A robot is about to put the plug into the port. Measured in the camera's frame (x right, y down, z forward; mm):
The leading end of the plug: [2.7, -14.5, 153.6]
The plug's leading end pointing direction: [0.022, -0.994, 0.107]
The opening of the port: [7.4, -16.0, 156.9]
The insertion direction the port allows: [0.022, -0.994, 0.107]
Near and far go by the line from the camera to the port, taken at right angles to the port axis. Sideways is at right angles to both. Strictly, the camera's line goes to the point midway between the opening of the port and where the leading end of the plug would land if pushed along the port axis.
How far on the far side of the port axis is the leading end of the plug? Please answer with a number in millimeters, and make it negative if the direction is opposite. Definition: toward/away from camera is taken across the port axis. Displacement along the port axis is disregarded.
-3.2

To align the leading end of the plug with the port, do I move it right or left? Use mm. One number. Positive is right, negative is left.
4.6

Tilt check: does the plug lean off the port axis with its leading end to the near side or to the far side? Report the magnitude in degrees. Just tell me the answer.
0.0°
